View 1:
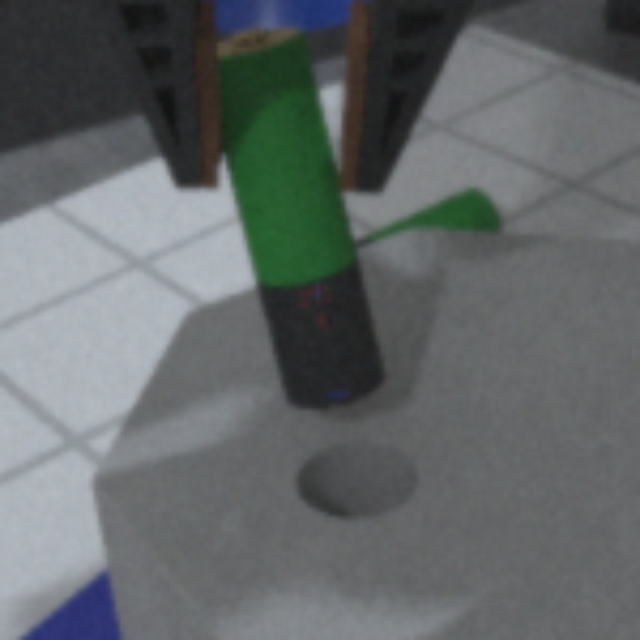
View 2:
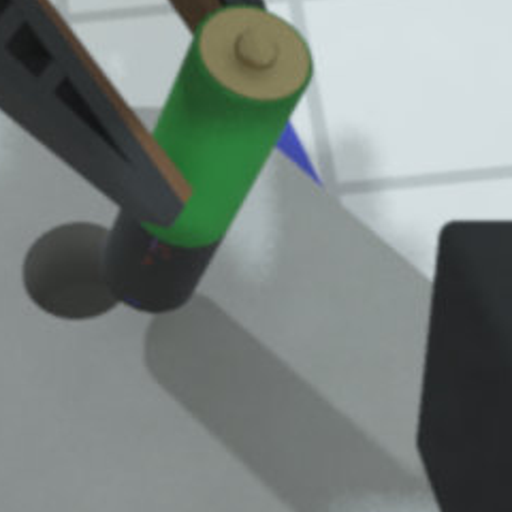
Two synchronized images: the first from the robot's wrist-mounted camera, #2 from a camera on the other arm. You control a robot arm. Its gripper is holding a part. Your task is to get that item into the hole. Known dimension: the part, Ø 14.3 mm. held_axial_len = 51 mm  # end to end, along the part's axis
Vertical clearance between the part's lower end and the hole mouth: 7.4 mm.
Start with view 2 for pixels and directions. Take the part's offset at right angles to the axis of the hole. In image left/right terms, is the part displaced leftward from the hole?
No
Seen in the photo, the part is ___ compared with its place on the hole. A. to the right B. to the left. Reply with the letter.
A
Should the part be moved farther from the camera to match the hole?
Yes
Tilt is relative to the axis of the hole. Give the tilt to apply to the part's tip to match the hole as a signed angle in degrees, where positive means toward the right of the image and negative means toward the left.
+15.6°
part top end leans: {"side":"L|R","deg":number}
{"side":"R","deg":15.6}
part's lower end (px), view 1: (336, 388)
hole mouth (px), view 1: (357, 479)
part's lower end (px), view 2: (148, 269)
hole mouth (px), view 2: (78, 270)
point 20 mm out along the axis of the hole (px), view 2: (68, 196)
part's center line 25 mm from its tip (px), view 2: (195, 173)
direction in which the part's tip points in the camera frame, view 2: [-0.22, 0.50, 0.84]
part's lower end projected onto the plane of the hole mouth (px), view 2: (150, 295)
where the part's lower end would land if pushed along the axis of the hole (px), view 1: (339, 430)
